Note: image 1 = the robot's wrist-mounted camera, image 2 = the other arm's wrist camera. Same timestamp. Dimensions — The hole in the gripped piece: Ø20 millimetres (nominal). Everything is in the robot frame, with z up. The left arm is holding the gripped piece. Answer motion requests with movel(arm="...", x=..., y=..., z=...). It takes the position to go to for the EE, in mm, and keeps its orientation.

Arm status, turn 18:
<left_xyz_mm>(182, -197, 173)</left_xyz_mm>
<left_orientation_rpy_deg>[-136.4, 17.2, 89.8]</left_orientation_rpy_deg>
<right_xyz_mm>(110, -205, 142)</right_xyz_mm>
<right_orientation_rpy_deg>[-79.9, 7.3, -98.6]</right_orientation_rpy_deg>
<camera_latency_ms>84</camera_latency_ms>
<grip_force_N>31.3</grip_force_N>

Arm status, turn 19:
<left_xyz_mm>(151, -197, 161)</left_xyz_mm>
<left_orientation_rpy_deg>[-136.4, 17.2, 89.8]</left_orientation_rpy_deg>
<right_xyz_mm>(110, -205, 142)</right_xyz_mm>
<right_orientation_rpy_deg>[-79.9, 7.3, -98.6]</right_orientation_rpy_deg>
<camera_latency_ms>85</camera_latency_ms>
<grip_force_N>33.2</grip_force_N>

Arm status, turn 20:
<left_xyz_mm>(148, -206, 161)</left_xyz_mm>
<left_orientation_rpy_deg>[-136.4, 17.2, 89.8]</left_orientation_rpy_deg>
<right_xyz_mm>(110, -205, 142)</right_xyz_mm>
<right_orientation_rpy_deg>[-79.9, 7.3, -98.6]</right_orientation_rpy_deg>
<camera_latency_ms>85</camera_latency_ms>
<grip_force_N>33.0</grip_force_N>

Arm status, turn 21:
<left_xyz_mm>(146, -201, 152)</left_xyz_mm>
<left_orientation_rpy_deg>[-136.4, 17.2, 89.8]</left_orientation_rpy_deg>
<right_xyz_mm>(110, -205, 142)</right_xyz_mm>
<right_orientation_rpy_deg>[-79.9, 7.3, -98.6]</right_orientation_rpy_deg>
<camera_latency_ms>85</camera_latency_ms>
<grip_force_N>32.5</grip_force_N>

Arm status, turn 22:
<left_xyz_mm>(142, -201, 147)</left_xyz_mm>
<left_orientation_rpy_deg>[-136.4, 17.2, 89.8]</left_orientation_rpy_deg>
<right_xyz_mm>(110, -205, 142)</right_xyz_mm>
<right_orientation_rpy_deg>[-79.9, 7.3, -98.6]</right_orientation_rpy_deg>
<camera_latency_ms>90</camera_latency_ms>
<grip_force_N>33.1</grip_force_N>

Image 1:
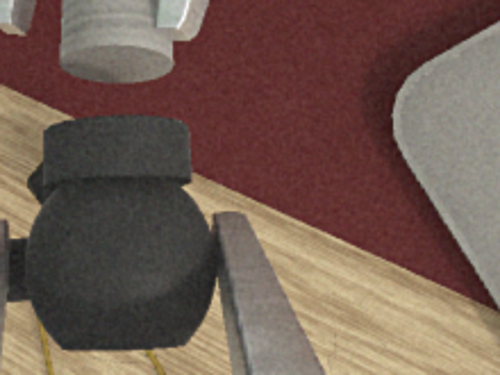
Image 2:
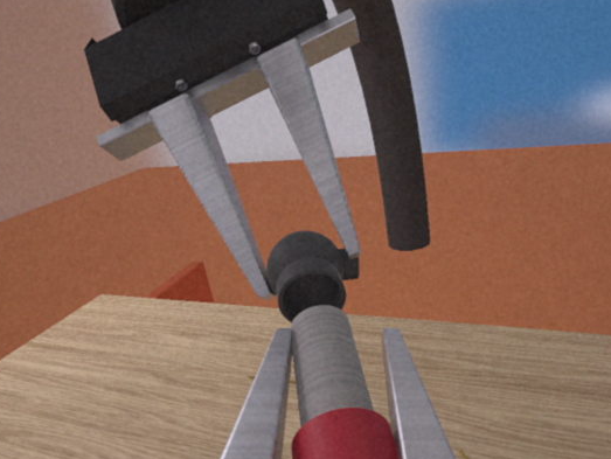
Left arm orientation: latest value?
[-136.4, 17.2, 89.8]
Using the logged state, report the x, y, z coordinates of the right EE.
(110, -205, 142)
